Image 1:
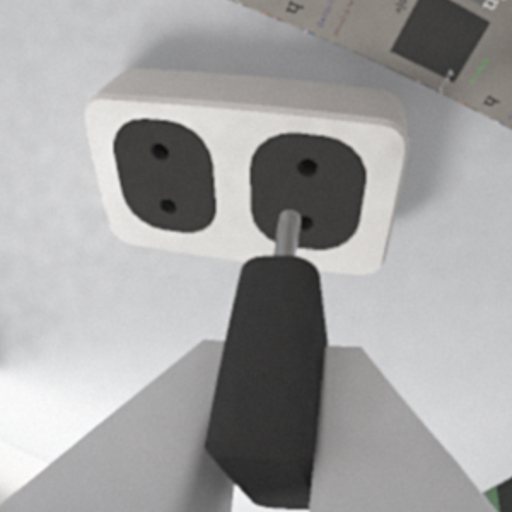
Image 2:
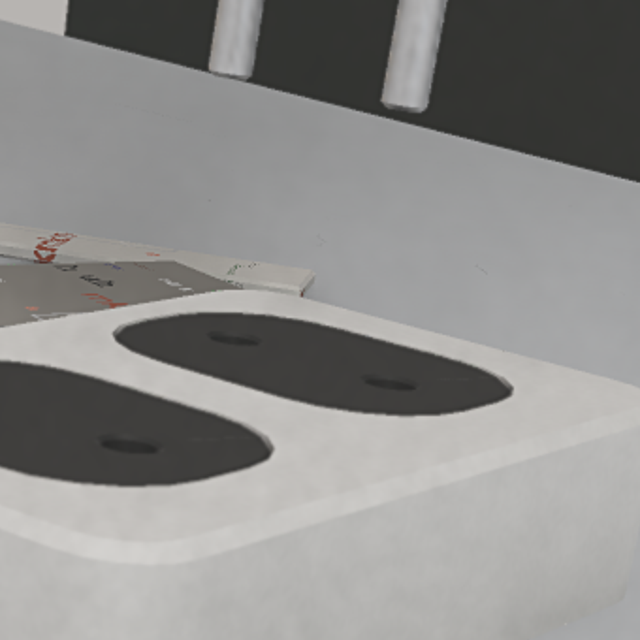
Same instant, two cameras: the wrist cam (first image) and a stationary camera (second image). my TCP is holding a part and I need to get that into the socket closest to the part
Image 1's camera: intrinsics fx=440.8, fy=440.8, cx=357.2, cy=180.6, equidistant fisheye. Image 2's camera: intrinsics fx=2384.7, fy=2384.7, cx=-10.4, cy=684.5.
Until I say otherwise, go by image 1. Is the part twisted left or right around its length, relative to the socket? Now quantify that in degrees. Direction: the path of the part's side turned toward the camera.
8° left
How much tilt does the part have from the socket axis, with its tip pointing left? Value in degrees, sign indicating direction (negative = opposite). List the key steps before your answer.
Tip at [295, 249]
50 mm back along its center line: [273, 471]
If it were straight, that would be at [258, 469]
The difference has a component of 15.3 px right
At about 6.67 px/mm, that's 15.3 / 6.67 = 2.3 mm
Its rear end leans asin(2.3 / 50) = 3° that way, so its tip points left
So: 3
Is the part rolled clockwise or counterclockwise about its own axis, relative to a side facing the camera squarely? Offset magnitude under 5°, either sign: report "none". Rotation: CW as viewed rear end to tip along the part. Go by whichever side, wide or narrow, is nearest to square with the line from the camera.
counterclockwise
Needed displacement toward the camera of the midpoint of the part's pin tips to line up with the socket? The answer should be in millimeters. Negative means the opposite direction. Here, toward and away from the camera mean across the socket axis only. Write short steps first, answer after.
Image 1: tip at [295, 249], socket at [306, 197]
Image 2: tip at [314, 93], socket at [310, 359]
Let g be the gap along the axis, d the offset away from image 1's camera, and s the offset to the right in image 1
s ≈ -0.1 mm
In image 1 it looks 12.0 mm out along the axis: 0.6 g + 0.8 d = 12.0
In image 2 it looks 25.7 mm out along the axis: 0.97 g - 0.14 d + 0.18 s = 25.7
Solving: g = 25.9 mm, d = -4.4 mm
So: -4.4
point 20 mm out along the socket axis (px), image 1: [296, 246]
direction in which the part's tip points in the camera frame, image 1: [-0.03, -0.56, 0.83]
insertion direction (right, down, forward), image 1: [0.02, -0.56, 0.83]
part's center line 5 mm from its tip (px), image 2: [323, 40]
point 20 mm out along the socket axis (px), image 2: [340, 160]
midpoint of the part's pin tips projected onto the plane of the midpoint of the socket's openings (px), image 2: [277, 349]
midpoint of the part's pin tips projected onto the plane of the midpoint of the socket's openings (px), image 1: [308, 184]
